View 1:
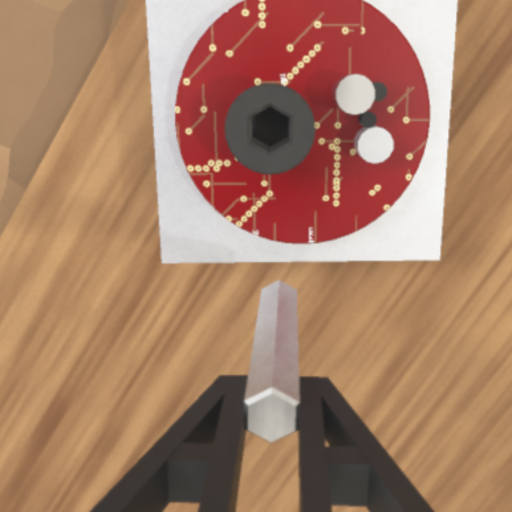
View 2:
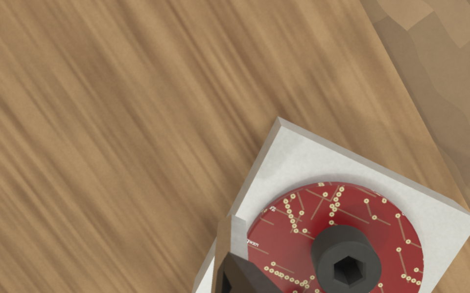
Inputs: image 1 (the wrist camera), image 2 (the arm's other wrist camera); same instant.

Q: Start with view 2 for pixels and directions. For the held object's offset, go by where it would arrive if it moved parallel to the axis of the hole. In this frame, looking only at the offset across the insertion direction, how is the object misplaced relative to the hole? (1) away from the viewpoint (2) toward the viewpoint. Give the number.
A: 2
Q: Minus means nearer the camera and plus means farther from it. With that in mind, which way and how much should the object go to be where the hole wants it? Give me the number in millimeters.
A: +19 mm
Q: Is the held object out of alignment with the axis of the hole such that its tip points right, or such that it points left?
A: Left
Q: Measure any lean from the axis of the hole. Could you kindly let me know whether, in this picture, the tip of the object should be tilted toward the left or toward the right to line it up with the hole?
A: The tip should be tilted toward the right.
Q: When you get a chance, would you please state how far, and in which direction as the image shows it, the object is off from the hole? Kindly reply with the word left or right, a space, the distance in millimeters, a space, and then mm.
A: left 28 mm
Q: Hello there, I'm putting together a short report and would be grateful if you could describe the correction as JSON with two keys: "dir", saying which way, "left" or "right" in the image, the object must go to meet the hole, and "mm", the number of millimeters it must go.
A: {"dir": "right", "mm": 28}
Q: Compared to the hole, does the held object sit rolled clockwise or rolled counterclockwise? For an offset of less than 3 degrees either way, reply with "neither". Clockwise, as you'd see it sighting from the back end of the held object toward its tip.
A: neither
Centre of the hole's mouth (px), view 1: [270, 129]
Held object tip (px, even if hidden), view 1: [279, 298]
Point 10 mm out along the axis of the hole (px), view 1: [269, 135]
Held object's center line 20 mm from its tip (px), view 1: [276, 344]
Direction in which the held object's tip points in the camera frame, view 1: [0.00, -0.21, 0.98]
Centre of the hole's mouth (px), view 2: [349, 271]
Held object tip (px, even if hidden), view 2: [232, 228]
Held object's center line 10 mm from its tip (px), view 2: [232, 245]
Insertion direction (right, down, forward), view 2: [0.03, -0.24, 0.97]
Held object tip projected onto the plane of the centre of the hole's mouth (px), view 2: [232, 224]
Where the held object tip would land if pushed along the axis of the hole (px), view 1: [278, 294]
